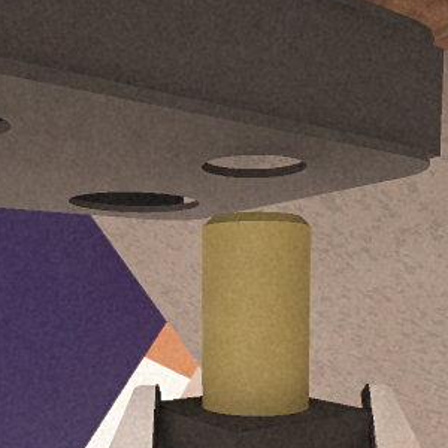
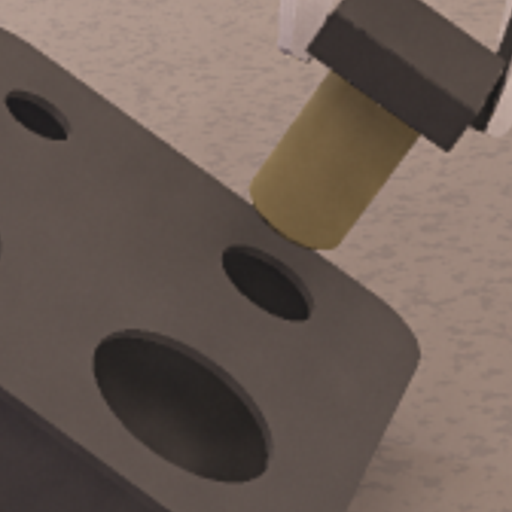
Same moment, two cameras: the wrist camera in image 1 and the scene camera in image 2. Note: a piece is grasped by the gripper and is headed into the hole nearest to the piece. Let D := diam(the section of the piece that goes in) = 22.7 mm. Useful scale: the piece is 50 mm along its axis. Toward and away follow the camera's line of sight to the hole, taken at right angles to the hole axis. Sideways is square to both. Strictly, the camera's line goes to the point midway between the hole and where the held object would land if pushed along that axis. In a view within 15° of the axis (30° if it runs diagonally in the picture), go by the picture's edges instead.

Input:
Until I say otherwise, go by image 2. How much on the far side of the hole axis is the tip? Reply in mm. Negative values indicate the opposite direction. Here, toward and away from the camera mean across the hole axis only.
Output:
6

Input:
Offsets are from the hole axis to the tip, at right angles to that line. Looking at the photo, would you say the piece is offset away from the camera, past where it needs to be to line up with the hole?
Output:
Yes

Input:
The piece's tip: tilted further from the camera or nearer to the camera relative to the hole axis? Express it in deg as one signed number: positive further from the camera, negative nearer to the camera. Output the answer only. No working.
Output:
0

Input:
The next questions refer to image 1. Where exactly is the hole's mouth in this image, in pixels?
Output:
(254, 167)

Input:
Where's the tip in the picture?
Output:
(256, 218)

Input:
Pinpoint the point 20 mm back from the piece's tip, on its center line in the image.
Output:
(255, 314)

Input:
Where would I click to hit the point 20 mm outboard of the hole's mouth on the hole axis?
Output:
(253, 260)

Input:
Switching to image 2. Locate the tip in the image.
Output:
(290, 219)

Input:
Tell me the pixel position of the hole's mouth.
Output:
(268, 282)

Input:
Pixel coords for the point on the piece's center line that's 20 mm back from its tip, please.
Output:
(342, 148)

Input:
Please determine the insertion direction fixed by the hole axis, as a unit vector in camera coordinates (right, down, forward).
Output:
[-0.51, 0.74, 0.44]

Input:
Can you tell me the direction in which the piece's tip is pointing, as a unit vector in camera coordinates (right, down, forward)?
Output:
[-0.51, 0.74, 0.44]

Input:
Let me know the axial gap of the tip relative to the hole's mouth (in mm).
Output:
12 mm

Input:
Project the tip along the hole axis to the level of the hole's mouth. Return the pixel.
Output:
(260, 260)

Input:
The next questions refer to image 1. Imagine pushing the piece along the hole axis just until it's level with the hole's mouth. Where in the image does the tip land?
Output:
(256, 159)
